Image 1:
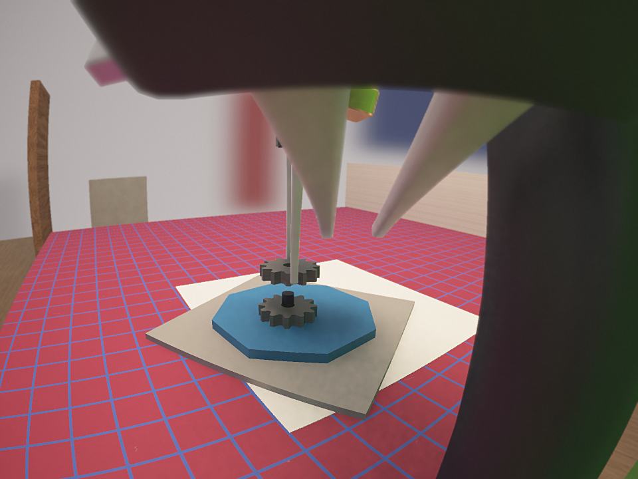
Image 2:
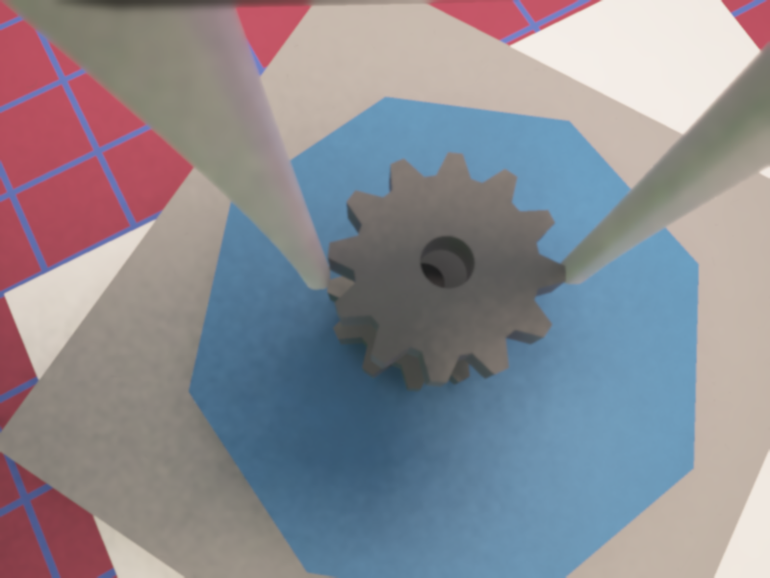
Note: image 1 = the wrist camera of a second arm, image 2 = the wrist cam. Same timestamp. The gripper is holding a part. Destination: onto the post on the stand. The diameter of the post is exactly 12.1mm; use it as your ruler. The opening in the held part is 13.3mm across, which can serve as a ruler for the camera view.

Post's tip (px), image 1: (288, 293)
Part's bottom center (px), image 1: (289, 276)
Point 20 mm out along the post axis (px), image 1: (288, 273)
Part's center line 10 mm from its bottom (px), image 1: (289, 266)
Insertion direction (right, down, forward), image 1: [-0.04, 0.97, 0.23]
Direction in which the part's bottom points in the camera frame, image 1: [-0.04, 0.98, 0.19]
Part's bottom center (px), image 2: (441, 274)
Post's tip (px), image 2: (423, 283)
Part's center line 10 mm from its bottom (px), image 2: (446, 263)
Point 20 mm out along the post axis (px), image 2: (428, 263)
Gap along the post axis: 0.0158 m
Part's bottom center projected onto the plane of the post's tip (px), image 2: (436, 288)
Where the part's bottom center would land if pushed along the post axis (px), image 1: (289, 291)

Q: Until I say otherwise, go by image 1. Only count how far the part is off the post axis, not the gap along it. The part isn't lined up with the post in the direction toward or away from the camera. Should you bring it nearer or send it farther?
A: Nearer

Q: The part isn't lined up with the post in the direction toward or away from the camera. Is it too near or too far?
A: Too far

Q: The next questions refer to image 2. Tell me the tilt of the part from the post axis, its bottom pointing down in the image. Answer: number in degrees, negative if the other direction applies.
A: 0
